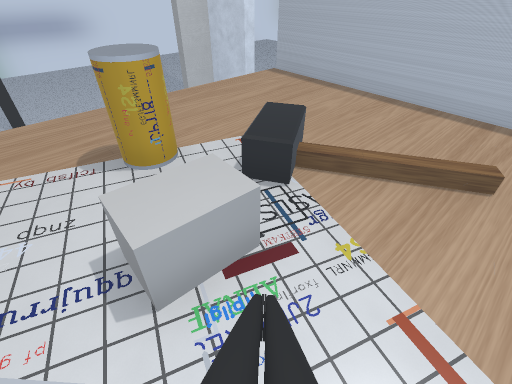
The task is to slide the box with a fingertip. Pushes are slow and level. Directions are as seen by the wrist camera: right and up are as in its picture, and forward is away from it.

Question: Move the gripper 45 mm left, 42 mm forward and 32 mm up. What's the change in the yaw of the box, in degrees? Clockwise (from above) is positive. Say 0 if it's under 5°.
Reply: 0

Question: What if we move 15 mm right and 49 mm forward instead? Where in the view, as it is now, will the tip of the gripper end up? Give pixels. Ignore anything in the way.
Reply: (282, 279)
